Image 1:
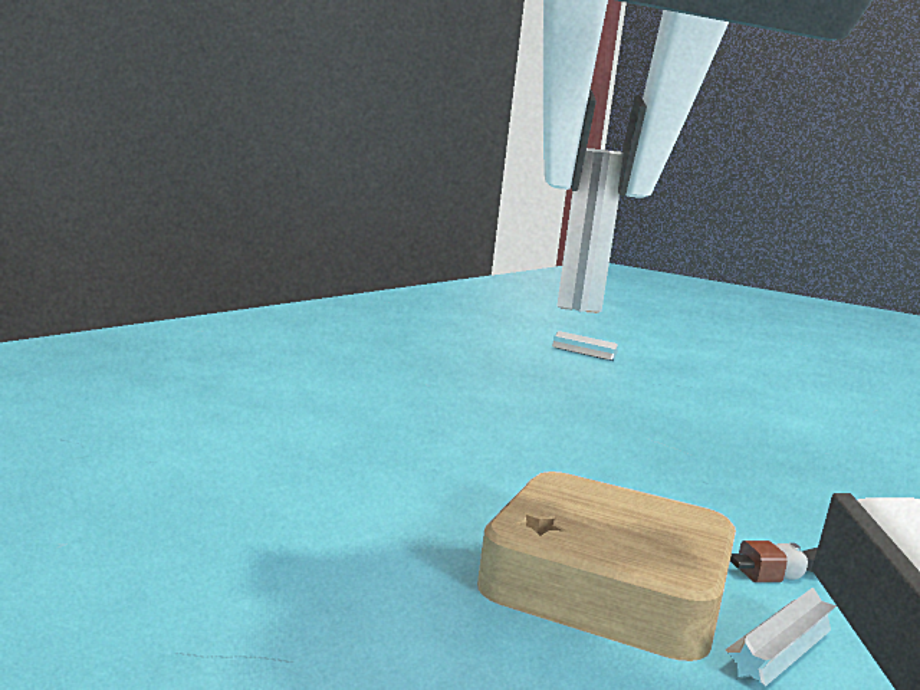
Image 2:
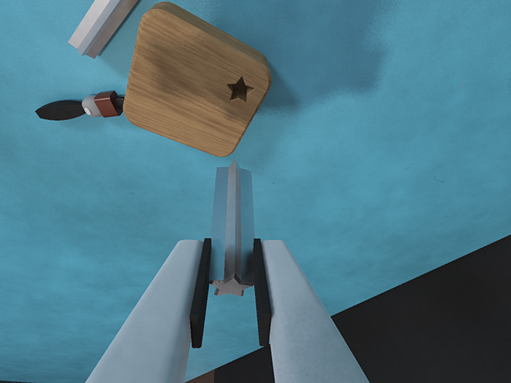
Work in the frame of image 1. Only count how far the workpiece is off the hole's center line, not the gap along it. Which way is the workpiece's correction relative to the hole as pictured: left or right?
Left
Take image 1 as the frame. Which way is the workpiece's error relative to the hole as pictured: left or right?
Right
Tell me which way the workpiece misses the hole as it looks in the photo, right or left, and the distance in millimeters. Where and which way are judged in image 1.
Right, 2.2 millimeters
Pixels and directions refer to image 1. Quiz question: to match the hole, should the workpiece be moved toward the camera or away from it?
Toward it
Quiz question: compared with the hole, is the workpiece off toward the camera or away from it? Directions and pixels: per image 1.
Away from it
